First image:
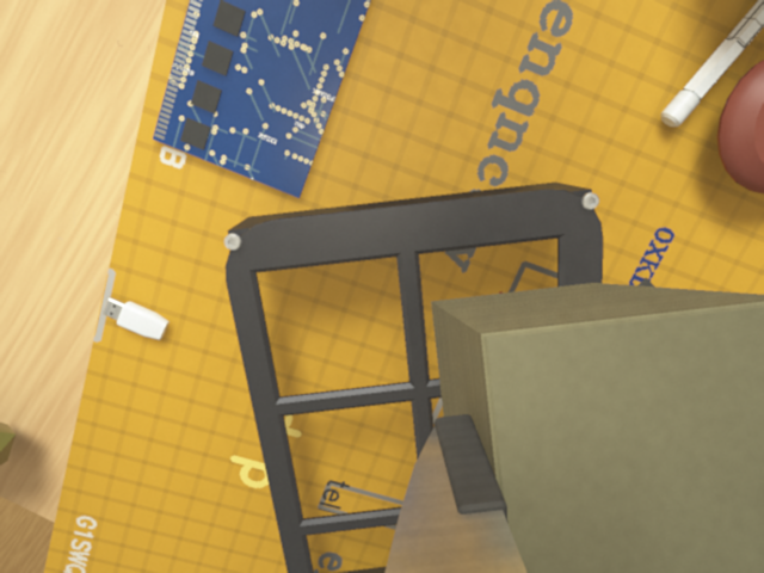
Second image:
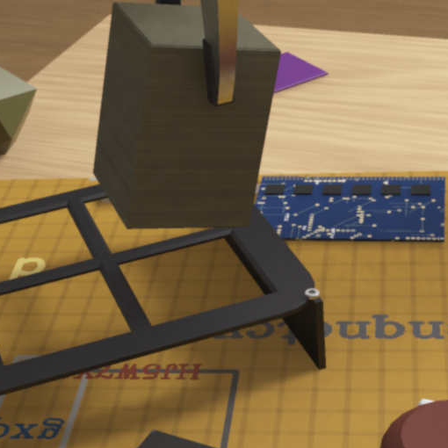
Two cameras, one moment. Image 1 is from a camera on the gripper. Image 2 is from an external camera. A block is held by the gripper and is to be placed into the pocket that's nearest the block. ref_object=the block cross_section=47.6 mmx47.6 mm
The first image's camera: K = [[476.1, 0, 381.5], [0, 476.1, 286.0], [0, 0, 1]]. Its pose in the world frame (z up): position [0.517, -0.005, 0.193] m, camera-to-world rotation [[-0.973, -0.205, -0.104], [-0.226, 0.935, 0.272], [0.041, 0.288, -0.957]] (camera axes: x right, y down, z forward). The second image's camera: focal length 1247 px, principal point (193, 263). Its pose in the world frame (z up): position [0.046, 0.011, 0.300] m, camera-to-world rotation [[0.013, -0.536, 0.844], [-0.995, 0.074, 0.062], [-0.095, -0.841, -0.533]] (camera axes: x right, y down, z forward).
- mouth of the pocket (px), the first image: (492, 313)
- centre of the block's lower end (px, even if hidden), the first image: (520, 372)
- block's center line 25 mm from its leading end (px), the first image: (551, 395)
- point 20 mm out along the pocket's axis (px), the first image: (509, 335)
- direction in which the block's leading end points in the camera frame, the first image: [-0.01, -0.04, 1.00]
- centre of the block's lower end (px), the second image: (168, 200)
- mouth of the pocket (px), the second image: (192, 275)
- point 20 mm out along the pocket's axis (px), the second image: (187, 231)
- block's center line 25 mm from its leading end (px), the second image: (178, 139)
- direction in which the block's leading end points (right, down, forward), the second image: [-0.14, 0.88, 0.45]
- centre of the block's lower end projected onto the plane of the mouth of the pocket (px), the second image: (178, 277)
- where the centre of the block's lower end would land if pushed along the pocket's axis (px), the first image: (489, 328)
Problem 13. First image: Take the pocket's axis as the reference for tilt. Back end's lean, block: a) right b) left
b
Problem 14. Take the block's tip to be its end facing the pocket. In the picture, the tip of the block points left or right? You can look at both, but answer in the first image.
right
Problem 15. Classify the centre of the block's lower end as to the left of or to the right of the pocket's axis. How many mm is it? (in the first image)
0.7 mm left
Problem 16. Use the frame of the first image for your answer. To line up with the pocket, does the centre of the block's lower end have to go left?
no
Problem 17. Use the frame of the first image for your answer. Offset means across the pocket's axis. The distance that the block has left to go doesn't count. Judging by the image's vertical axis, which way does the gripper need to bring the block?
Up
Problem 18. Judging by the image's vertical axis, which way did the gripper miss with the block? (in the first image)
Down
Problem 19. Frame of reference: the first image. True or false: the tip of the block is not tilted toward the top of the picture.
True
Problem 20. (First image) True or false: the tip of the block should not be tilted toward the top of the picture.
False
